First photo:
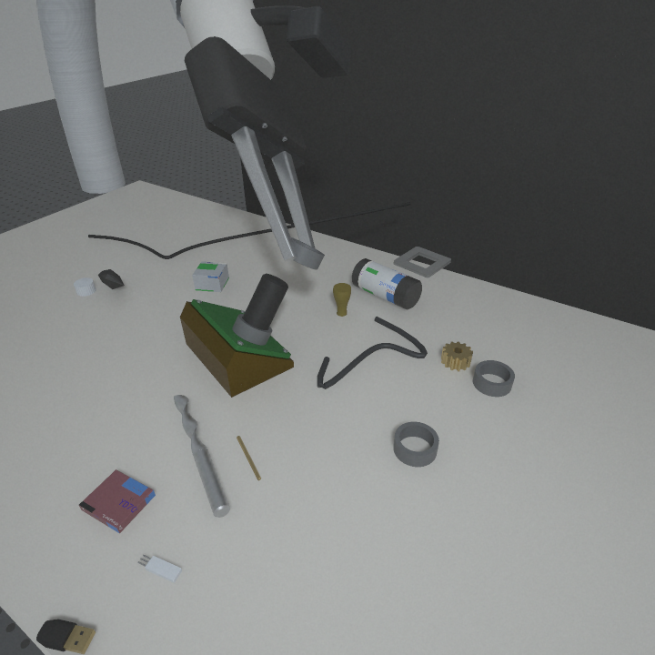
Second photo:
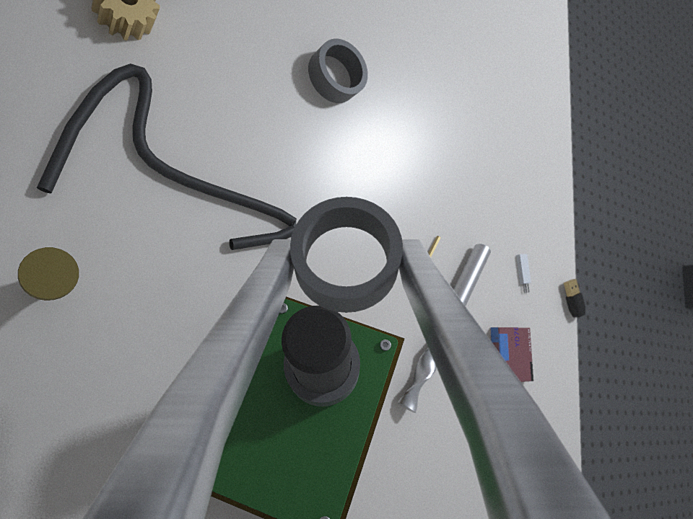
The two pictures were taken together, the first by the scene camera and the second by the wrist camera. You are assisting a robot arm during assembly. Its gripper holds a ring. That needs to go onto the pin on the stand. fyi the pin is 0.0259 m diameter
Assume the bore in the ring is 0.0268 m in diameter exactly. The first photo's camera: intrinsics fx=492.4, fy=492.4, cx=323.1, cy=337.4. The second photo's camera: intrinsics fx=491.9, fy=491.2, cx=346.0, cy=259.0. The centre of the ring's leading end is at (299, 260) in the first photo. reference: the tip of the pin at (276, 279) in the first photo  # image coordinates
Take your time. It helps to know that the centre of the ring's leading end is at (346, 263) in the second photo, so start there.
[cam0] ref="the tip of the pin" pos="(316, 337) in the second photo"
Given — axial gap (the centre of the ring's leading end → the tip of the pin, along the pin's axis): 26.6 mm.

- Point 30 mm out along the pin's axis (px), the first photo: (291, 249)
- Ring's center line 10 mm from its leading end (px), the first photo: (304, 250)
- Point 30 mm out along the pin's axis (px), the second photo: (310, 312)
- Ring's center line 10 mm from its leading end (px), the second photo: (346, 250)
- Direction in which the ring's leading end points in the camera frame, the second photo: [0.00, 0.40, 0.92]
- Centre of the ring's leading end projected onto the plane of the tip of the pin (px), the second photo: (346, 290)
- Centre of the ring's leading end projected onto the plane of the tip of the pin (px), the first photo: (286, 288)
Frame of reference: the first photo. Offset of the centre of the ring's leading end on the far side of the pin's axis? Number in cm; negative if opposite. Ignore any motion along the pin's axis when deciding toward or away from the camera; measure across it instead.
-1.8
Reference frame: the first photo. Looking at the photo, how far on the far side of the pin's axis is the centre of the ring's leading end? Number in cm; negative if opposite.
-1.8
